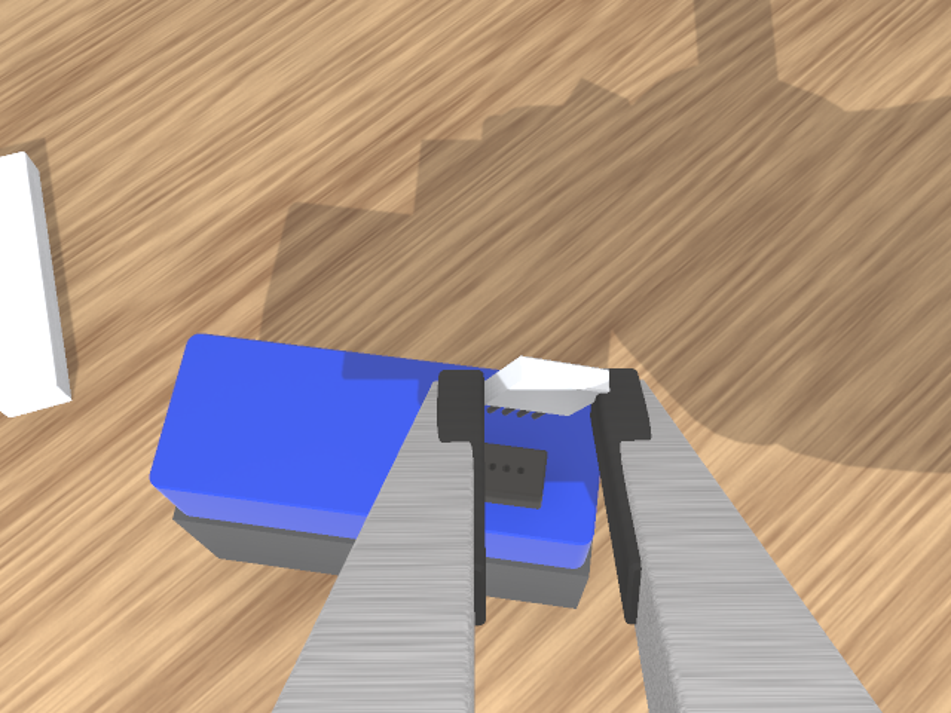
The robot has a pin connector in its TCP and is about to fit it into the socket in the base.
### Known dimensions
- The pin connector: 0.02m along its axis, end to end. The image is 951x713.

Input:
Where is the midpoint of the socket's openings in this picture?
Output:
(492, 466)
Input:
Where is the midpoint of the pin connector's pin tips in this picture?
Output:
(504, 412)
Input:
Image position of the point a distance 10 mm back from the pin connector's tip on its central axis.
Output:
(534, 394)
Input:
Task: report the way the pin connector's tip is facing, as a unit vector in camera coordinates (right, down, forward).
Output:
[-0.41, 0.31, 0.86]
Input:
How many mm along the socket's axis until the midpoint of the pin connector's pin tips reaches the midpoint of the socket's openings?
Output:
25.6 mm
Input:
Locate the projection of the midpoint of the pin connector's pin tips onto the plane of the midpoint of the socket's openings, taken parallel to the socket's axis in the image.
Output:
(504, 463)
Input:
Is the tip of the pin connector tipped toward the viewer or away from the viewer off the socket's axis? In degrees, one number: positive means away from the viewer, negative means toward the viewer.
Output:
+3.8
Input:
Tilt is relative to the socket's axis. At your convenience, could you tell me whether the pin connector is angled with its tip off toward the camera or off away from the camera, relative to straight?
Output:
Away
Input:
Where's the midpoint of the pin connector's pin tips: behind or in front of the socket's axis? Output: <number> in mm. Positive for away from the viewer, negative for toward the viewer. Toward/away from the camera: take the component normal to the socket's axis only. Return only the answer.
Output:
+0.6
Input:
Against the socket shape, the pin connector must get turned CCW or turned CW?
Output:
CW
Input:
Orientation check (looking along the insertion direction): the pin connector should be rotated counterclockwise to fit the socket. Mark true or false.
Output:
False
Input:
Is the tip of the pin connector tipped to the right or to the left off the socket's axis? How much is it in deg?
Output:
left, 25.3°
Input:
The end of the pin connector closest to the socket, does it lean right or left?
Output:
It leans left.
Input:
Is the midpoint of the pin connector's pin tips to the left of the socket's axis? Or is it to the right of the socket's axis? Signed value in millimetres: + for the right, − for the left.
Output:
+2.1
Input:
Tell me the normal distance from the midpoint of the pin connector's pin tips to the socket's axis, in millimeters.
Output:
2.2 mm
